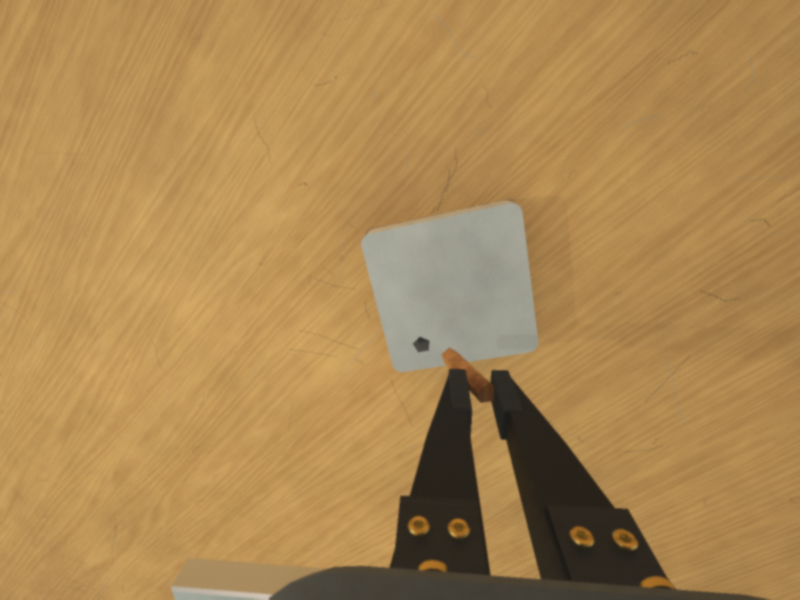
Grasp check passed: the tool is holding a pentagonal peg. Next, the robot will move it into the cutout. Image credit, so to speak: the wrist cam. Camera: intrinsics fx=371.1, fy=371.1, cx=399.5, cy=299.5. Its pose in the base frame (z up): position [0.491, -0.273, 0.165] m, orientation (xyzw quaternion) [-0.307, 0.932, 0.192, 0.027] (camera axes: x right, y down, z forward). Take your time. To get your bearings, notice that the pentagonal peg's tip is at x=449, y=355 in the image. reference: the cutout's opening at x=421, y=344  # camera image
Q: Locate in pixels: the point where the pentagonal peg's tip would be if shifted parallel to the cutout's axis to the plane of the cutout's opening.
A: x=448, y=340

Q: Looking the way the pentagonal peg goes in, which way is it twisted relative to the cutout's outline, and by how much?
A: Clockwise, 12°

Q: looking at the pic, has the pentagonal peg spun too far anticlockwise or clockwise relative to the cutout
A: clockwise

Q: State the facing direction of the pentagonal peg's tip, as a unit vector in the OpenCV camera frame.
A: [-0.27, -0.25, 0.93]

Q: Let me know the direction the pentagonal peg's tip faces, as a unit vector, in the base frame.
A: [0.30, 0.31, -0.90]

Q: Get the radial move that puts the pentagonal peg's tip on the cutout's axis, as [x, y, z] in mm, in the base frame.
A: [8.7, 9.4, 1.1]

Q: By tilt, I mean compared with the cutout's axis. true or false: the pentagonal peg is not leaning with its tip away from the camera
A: false

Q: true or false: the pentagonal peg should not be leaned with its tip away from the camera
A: true

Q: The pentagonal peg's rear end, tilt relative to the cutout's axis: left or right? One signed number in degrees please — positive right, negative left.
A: 21

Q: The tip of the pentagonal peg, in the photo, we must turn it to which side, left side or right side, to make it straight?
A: right

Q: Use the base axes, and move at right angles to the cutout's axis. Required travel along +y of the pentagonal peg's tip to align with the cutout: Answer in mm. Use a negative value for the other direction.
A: 9.4

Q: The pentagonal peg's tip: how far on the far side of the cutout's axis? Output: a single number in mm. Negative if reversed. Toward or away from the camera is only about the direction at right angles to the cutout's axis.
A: -2.3

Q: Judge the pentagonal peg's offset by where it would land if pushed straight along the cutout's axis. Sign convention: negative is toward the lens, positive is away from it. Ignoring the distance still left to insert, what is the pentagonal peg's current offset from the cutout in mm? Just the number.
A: -2.3

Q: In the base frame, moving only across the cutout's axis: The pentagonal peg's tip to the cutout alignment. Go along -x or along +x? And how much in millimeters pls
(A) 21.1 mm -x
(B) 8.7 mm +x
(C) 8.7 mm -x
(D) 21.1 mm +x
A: B

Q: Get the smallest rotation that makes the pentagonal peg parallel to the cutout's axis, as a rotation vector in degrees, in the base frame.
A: [-15, 15, 0]

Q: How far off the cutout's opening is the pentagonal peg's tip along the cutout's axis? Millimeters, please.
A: 15.5 mm

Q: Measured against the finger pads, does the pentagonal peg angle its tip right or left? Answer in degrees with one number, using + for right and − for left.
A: -20

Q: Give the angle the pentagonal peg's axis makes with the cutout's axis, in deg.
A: 21°
